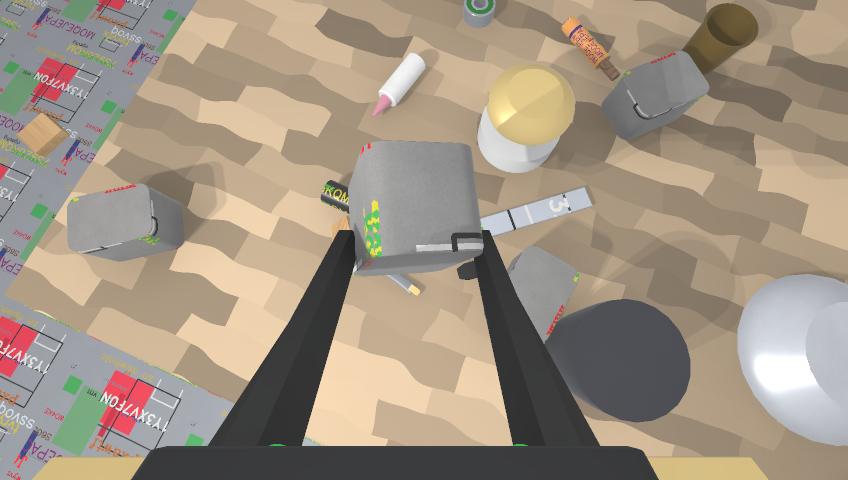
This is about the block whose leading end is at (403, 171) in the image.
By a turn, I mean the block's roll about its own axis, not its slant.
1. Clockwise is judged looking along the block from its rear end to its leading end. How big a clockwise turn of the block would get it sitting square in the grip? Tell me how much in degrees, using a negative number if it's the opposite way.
-17

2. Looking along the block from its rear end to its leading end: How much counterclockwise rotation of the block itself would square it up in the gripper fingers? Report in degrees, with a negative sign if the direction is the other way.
17

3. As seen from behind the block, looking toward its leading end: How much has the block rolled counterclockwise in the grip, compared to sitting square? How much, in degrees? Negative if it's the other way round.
-17
